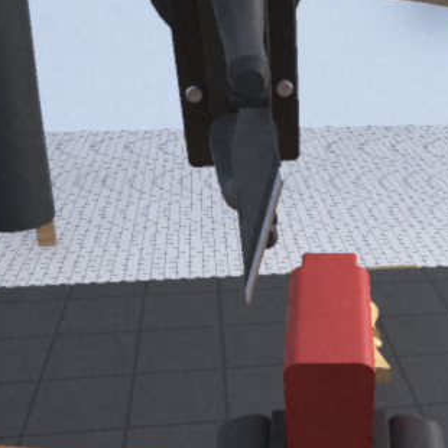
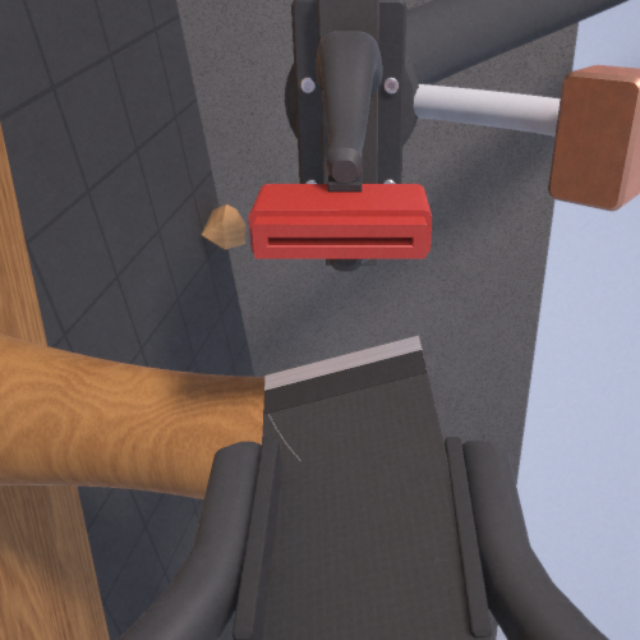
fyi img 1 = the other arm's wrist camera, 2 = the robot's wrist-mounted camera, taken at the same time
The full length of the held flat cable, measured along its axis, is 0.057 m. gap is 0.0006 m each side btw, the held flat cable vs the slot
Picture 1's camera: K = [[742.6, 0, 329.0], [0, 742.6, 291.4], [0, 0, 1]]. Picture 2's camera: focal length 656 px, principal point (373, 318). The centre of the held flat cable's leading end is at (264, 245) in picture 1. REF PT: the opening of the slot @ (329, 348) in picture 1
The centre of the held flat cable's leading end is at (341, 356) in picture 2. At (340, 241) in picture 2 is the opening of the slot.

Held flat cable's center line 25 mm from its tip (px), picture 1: (253, 170)
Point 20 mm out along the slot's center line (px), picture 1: (329, 272)
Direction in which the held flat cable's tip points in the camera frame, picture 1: [0.16, 0.67, -0.72]
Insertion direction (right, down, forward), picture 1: [0.00, 0.62, -0.78]
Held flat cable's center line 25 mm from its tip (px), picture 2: (350, 461)
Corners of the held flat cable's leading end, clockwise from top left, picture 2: (269, 374), (414, 336), (415, 338), (270, 376)
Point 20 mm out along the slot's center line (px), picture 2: (336, 281)
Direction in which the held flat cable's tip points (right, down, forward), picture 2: [-0.09, -0.60, 0.79]
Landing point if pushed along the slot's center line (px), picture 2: (344, 292)
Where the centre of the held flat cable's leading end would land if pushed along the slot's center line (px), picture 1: (252, 344)

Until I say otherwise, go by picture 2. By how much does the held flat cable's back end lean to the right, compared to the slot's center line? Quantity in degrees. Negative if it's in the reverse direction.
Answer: 5

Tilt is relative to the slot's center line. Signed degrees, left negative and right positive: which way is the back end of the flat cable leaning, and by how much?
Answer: +5°

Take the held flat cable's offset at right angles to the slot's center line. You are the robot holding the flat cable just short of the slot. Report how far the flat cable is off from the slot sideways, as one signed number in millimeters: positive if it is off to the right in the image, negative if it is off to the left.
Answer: +1.7 mm

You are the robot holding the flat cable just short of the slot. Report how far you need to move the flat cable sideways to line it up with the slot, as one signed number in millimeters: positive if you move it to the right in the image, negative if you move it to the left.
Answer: -1.7 mm

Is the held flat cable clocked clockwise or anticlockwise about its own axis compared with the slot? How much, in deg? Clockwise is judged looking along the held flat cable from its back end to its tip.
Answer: 16 degrees anticlockwise

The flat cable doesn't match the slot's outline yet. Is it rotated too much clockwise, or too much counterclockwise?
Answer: It's rotated too much counterclockwise.

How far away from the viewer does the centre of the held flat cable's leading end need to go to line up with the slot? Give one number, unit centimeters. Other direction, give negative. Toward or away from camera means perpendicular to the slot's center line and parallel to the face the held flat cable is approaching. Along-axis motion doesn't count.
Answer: -1.19

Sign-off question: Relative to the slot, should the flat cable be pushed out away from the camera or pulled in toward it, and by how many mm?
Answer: In toward the camera, 11.9 mm

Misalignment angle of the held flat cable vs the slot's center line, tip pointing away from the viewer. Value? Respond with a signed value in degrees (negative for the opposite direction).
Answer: -9

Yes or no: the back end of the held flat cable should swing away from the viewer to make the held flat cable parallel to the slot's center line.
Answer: No

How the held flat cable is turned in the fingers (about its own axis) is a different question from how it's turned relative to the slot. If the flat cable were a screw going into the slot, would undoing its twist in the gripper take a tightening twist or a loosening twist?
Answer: It would take a tightening twist of 15 degrees.

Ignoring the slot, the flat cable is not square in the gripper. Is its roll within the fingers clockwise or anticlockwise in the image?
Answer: Anticlockwise

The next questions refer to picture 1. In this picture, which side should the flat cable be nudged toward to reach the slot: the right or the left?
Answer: It should be nudged toward the right.

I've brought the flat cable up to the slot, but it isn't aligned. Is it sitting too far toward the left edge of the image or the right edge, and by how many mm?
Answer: The left edge, 12.0 mm
